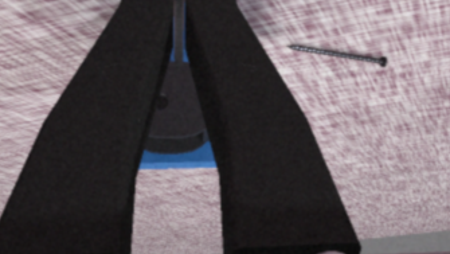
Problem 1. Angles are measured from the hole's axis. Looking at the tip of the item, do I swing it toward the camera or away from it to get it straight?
Away

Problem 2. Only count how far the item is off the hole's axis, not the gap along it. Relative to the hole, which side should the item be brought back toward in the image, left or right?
Left

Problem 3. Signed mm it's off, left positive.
-5.5 mm
